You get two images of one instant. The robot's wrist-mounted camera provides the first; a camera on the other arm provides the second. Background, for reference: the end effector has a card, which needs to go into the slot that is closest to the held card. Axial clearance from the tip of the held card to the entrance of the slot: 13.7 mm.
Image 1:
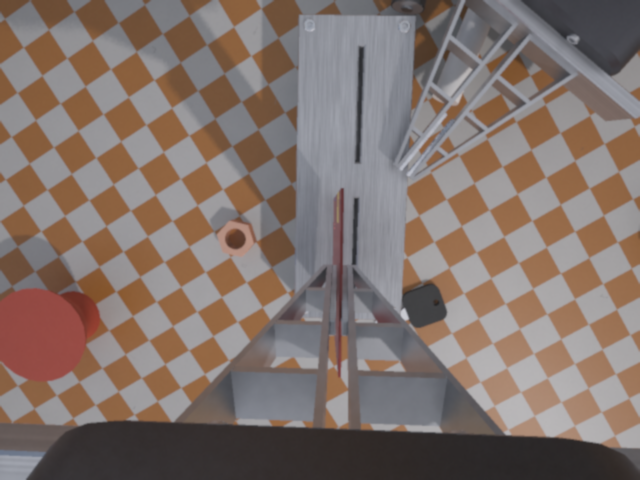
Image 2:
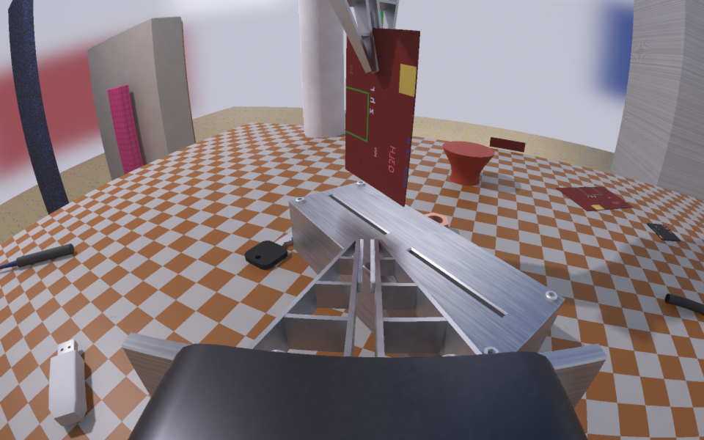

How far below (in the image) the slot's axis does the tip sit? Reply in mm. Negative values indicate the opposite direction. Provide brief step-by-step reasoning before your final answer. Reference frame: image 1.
Tip at (333, 254), slot at (354, 251)
Gap along the axis ≈ 13.7 mm
Pushed straight in, it lands at (333, 249)
Its miss has a component of 1.9 px toward the top of the picture
Scale that way ≈ 1.91 px/mm
Offset = 1.9 / 1.91 = 1.0 mm
Answer: -1.0

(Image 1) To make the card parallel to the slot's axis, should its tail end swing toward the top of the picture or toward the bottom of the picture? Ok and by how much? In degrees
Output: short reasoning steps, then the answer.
Tip at (333, 254)
50 mm back along its center line: (336, 267)
If it were straight, that would be at (333, 277)
The difference has a component of 9.9 px toward the top of the picture
At about 2.66 px/mm, that's 9.9 / 2.66 = 3.7 mm
Its tail end leans asin(3.7 / 50) = 4° that way, so its tip points toward the bottom of the picture
Answer: down, 4°

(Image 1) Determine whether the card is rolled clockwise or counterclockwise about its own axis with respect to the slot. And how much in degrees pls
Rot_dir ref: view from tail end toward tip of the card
counterclockwise, 1°
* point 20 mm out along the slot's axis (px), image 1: (356, 258)
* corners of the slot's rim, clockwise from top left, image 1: (354, 197), (358, 198), (355, 304), (350, 303)
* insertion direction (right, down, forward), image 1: [0.03, -0.14, 0.99]
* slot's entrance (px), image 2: (355, 212)
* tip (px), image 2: (372, 186)
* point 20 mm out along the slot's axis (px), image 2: (355, 179)
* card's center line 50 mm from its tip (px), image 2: (376, 98)
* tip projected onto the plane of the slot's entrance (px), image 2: (371, 207)

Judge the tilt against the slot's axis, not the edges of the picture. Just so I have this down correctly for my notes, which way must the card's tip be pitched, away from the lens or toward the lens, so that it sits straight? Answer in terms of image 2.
Toward
